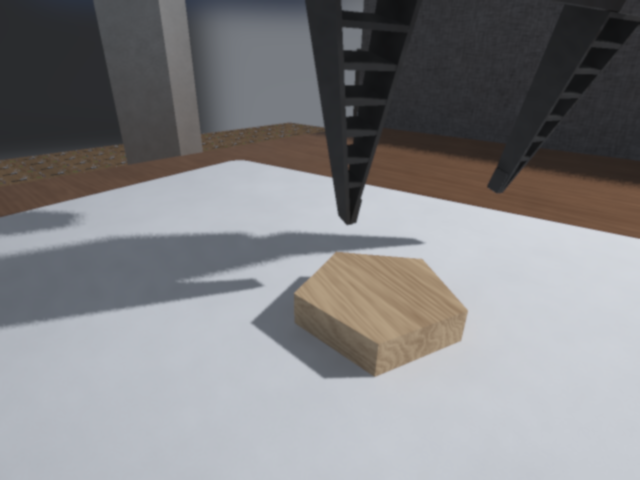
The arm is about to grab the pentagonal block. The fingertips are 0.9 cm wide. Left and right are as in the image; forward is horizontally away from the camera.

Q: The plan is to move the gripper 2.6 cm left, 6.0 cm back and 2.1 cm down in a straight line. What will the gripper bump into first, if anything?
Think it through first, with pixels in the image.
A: Path of the gripper's tip: (429, 203) to (400, 288)
Height above the table: 3.9 cm to 1.9 cm
Nothing is in the way.
Answer: Nothing
